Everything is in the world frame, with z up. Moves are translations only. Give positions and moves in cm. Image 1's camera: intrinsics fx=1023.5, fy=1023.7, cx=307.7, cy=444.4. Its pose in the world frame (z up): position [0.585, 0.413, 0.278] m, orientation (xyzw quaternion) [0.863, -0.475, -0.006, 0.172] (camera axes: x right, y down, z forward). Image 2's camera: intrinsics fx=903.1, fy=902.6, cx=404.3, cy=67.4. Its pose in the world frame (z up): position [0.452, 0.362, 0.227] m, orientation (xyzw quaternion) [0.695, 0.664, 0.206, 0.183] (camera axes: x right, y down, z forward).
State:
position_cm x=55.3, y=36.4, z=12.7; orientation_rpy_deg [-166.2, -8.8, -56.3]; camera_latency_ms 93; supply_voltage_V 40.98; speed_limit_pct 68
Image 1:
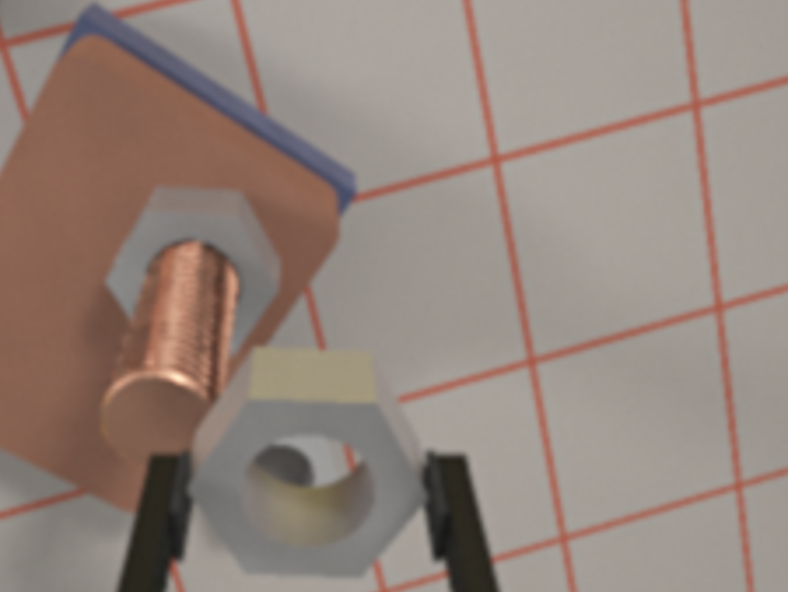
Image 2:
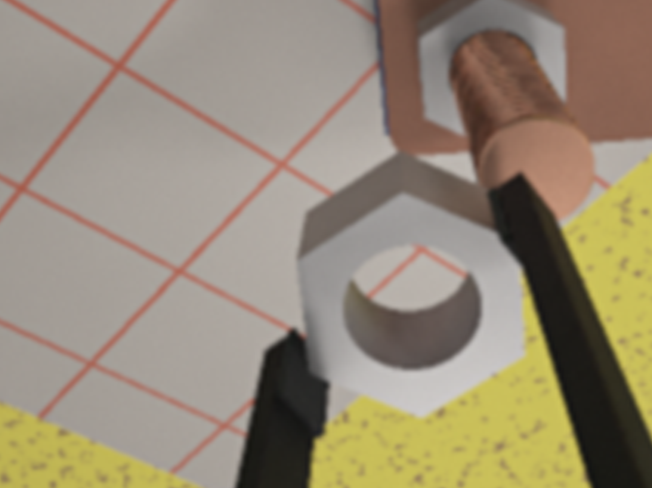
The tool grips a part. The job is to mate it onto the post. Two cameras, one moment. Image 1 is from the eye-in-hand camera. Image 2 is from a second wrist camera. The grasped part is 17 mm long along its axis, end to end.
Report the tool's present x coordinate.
55.3 cm
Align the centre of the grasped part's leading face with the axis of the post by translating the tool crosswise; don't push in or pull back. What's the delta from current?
x=-1.2, y=2.1, z=-0.3
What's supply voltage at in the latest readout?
40.98 V
